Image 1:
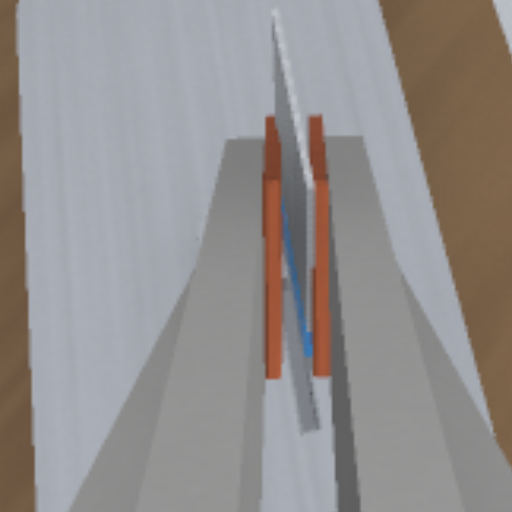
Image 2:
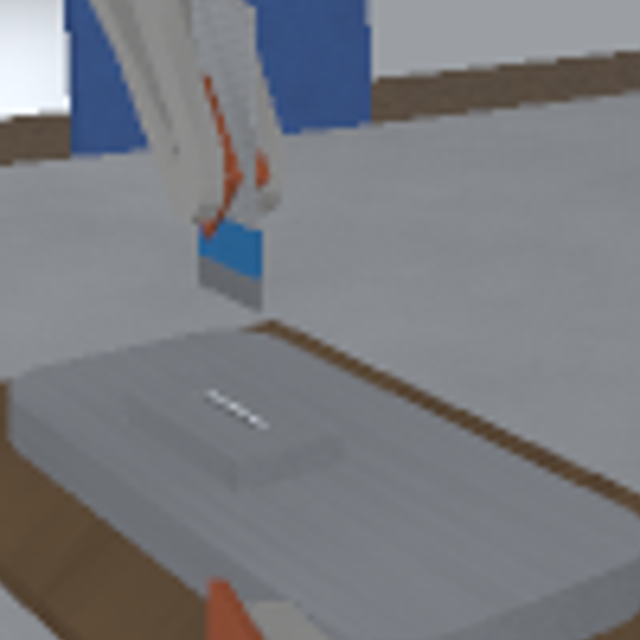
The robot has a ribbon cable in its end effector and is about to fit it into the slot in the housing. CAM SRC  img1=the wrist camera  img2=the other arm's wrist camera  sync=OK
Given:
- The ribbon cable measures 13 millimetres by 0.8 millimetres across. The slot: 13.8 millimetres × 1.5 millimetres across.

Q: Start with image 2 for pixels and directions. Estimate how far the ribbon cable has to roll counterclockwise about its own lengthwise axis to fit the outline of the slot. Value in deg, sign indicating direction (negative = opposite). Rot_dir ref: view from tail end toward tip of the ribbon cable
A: 0.0

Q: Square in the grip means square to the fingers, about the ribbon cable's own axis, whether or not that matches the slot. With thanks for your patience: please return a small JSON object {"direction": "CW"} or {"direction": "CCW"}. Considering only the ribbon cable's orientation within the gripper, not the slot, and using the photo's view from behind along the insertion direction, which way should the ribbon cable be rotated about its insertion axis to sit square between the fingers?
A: {"direction": "CW"}

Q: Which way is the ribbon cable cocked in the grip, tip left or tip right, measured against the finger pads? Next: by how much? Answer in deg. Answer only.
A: 0.0°
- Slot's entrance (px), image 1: [296, 349]
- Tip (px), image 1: [295, 292]
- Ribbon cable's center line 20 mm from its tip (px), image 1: [293, 196]
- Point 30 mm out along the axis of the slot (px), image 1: [294, 223]
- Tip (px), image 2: [229, 297]
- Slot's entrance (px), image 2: [230, 409]
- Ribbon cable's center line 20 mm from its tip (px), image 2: [226, 136]
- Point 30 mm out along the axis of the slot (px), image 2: [226, 174]
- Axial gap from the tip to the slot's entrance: 15 mm
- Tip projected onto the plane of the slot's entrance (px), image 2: [231, 409]
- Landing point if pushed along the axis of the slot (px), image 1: [296, 348]
